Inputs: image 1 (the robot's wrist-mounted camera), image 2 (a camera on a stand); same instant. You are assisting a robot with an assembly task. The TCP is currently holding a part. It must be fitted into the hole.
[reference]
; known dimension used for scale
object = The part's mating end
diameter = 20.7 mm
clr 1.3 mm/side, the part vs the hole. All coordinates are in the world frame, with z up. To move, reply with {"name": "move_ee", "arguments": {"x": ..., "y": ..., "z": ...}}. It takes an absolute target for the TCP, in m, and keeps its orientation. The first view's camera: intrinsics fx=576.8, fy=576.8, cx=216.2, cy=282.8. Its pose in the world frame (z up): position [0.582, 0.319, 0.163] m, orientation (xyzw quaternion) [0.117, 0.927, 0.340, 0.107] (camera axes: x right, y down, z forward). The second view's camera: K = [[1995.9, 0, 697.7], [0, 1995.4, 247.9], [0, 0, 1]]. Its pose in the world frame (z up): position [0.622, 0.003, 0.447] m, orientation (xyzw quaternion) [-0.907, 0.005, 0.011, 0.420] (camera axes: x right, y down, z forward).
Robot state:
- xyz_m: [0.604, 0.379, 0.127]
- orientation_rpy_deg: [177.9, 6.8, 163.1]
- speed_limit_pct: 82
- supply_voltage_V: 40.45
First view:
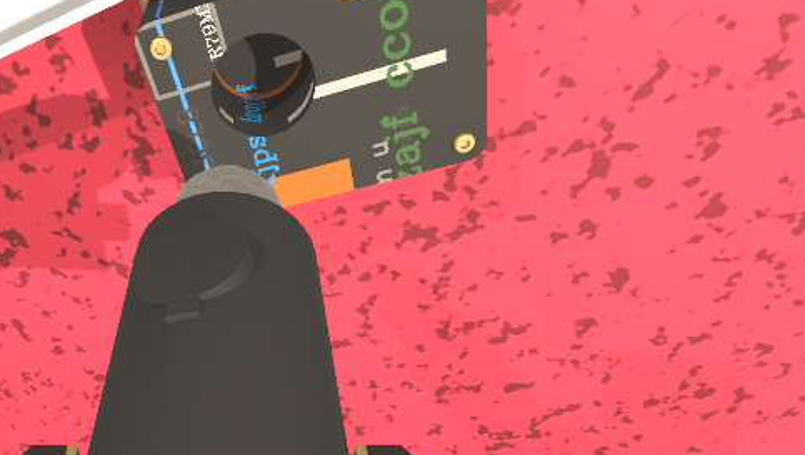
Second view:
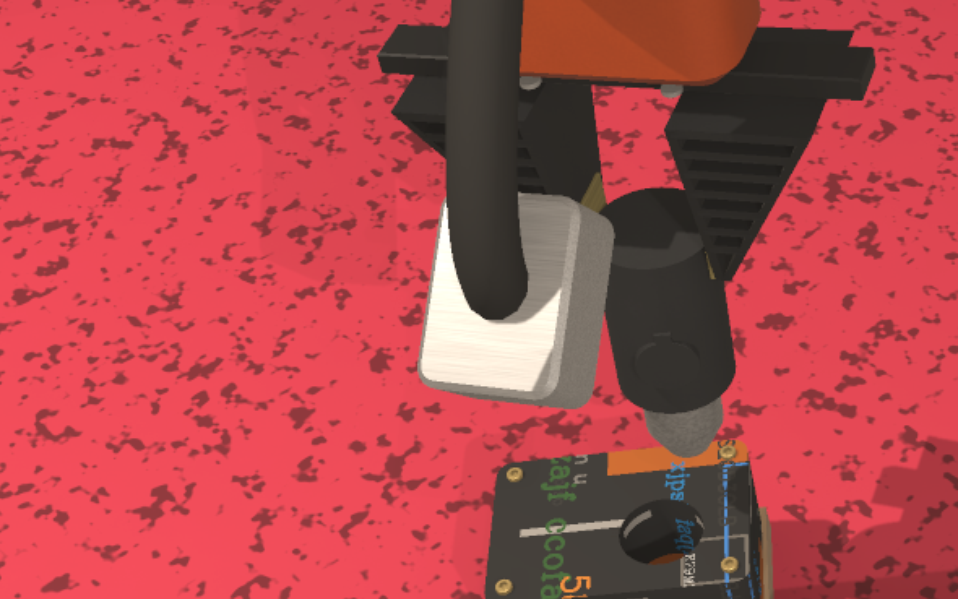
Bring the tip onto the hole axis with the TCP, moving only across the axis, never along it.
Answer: {"name": "move_ee", "arguments": {"x": 0.593, "y": 0.369, "z": 0.126}}
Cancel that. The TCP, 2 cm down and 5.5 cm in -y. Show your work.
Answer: Now at [0.604, 0.379, 0.127]
Move by [0.000, -0.055, -0.020]
x: 0.604 + 0.000 = 0.604
y: 0.379 - 0.055 = 0.324
z: 0.127 - 0.020 = 0.107
Final answer: {"name": "move_ee", "arguments": {"x": 0.604, "y": 0.324, "z": 0.107}}
